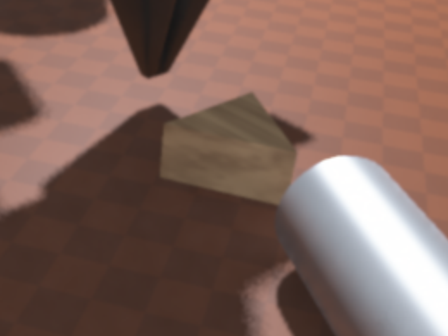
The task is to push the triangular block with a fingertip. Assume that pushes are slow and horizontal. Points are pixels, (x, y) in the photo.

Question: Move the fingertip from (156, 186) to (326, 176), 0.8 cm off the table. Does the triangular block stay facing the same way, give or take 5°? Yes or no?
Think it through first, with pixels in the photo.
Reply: In the photo, it goes mostly right.
The center of mass is at (233, 147).
The push's line passes below the center of mass.
Pushing right, below the center of mass, turns it counterclockwise.
Answer: No
